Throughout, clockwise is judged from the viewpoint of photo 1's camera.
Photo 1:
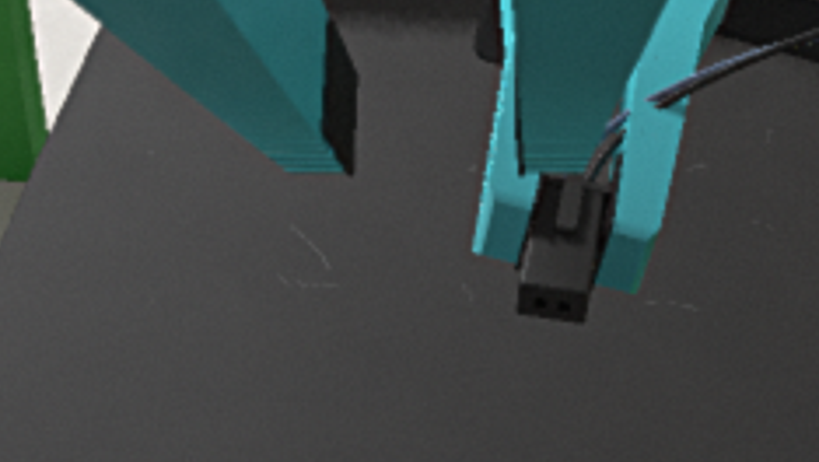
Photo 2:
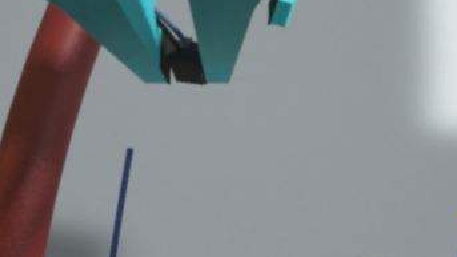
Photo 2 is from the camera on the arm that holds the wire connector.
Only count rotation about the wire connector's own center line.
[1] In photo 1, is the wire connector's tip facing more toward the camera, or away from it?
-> toward

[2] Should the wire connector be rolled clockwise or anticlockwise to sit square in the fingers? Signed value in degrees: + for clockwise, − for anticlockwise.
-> 8
